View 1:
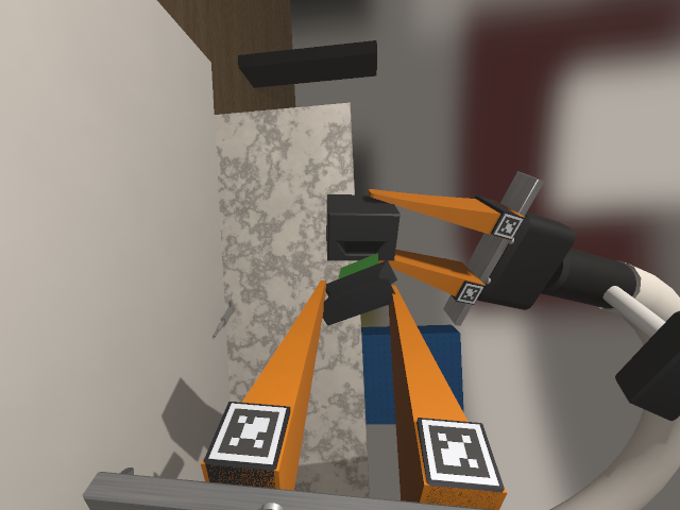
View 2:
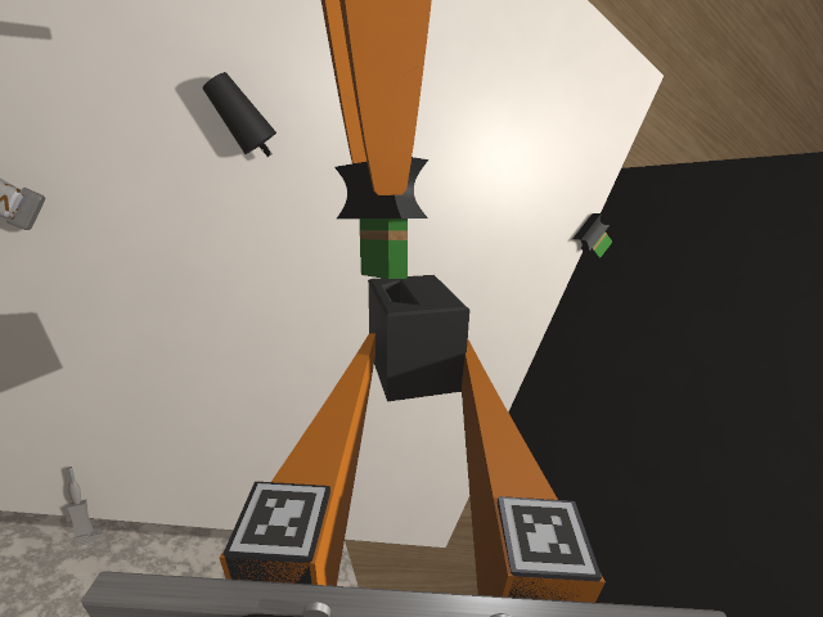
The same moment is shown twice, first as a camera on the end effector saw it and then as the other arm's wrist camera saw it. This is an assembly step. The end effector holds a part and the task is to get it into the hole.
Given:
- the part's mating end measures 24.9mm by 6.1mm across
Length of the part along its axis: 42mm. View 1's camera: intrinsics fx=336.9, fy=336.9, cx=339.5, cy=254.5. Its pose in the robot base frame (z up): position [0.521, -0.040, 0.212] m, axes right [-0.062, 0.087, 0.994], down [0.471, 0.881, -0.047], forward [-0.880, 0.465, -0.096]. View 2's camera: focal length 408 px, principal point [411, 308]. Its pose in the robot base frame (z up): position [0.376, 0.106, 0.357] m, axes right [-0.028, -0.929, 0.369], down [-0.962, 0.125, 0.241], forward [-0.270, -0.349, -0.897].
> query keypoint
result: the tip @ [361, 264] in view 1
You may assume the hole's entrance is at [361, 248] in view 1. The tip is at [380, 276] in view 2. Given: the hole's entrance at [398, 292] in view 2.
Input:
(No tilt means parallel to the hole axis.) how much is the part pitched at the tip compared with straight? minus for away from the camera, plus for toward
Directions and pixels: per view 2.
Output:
+10.2°

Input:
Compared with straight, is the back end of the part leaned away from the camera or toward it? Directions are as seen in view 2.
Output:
Away from the camera

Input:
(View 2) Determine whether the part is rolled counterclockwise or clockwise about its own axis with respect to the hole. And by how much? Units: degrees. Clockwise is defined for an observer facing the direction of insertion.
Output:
Counterclockwise, 29.4°

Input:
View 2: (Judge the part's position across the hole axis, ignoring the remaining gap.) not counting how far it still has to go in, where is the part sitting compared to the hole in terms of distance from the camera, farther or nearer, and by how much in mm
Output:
nearer, 1.3 mm

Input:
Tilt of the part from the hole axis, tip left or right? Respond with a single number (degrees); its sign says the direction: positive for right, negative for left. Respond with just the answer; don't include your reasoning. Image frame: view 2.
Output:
0.4

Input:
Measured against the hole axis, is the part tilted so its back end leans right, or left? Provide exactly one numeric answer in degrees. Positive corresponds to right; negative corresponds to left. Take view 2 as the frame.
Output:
-0.4

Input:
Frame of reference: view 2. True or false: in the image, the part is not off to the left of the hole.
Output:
False

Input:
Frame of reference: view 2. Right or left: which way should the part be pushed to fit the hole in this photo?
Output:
It should be pushed to the right.
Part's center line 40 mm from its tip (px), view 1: [356, 301]
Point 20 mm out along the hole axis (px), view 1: [365, 264]
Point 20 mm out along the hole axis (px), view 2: [398, 243]
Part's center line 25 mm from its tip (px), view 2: [379, 211]
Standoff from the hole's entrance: 0.0070 m
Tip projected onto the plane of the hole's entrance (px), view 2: [380, 293]
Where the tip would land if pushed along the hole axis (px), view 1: [360, 258]
